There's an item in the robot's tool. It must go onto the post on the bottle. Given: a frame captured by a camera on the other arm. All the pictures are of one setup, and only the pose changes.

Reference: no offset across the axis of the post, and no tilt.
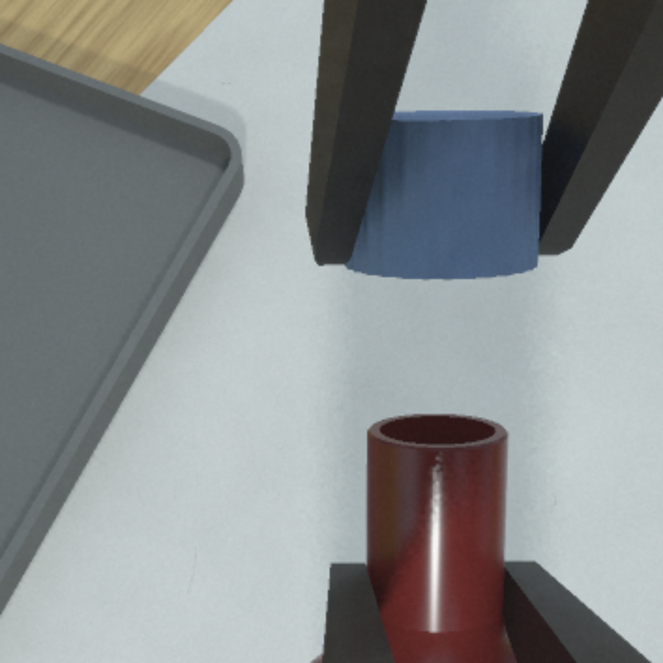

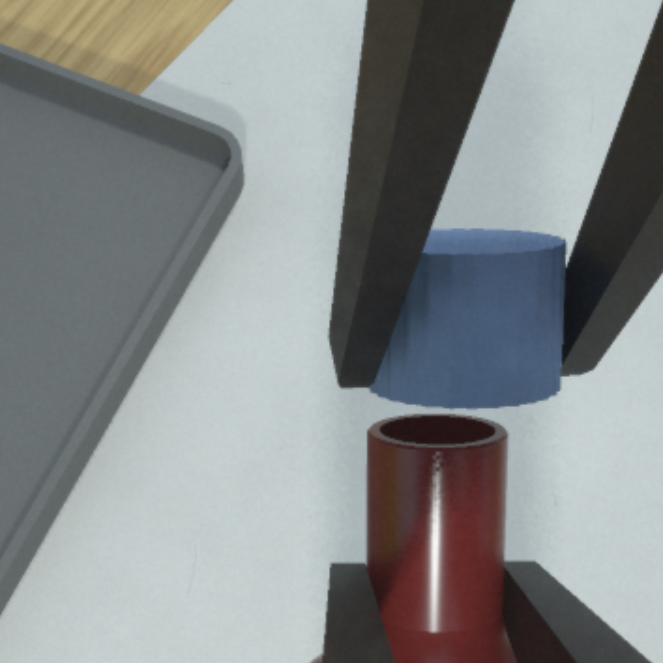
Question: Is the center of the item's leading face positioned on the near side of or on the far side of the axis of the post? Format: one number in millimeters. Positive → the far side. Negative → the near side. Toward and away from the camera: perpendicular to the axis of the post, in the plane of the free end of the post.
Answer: -2.6
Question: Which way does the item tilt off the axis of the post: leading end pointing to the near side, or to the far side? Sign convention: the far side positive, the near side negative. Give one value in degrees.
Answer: 0
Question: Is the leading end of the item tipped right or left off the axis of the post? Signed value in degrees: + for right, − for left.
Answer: 0
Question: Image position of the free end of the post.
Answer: x=437, y=429
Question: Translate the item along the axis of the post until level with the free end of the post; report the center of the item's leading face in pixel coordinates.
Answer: x=461, y=436
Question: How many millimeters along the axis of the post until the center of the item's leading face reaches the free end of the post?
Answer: 5.3 mm

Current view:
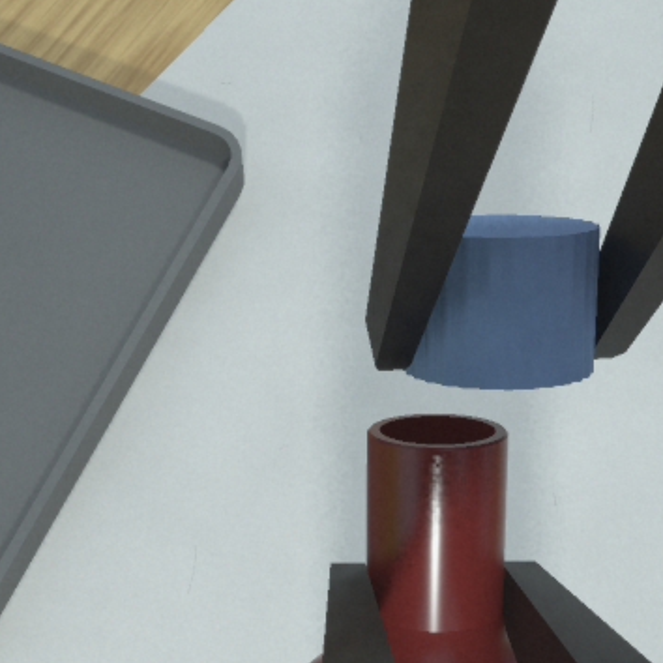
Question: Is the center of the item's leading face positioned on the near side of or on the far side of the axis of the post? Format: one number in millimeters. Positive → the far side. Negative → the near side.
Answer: 1.2
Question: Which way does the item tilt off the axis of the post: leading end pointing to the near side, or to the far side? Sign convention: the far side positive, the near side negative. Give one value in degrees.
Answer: 0
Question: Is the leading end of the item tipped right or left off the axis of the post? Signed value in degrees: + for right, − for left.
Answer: 0
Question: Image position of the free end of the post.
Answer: x=437, y=429
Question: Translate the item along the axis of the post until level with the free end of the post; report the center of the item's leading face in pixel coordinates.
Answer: x=495, y=427
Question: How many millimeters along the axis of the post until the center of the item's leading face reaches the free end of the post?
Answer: 6.3 mm
